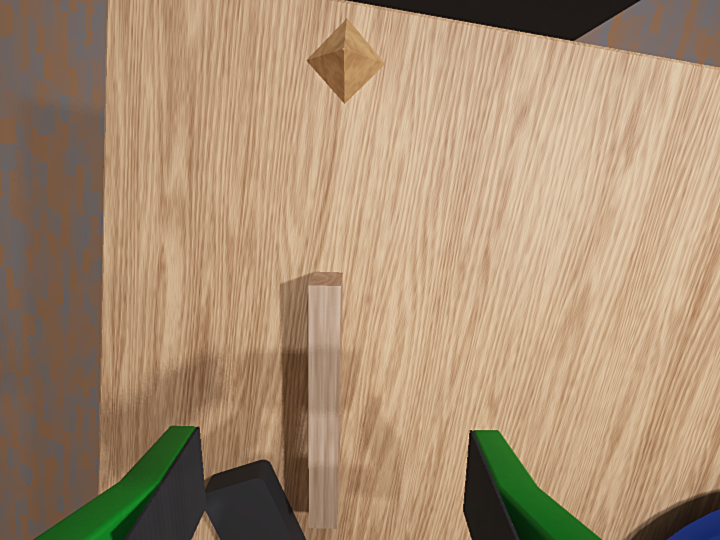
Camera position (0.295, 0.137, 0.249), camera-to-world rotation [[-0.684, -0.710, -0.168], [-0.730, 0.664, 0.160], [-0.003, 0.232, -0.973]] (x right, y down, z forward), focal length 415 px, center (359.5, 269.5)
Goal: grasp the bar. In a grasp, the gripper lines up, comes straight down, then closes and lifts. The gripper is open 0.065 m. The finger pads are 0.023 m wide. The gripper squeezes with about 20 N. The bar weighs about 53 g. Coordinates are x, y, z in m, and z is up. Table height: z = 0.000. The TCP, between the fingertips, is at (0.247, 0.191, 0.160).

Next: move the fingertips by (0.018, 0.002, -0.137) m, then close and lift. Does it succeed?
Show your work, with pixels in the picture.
Open fingertips: (267, 281) and (382, 282)
Their height above the table: 0.023 m
Way in: clear.
The fingers overlap it by 0.008 m from their tips.
Width at the pads: 0.017 m
Once gripped, the pads press on it head-on.
Weight: about 53 g
Center of mass: (325, 401), 0.075 m horizontally from the middle of where it's gripped
The pads can hold that.
Answer: Yes.

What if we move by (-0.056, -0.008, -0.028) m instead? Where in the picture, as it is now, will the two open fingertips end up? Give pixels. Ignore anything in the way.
(375, 500) and (571, 503)

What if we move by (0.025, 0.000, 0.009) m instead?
(102, 425) and (403, 429)

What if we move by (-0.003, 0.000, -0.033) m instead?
(246, 402) and (446, 405)

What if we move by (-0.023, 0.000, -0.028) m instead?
(288, 451) and (490, 454)

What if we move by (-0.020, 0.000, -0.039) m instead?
(288, 426) and (475, 428)

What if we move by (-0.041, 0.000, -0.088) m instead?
(336, 391) and (475, 393)

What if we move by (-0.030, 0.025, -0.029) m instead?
(252, 506) and (444, 509)
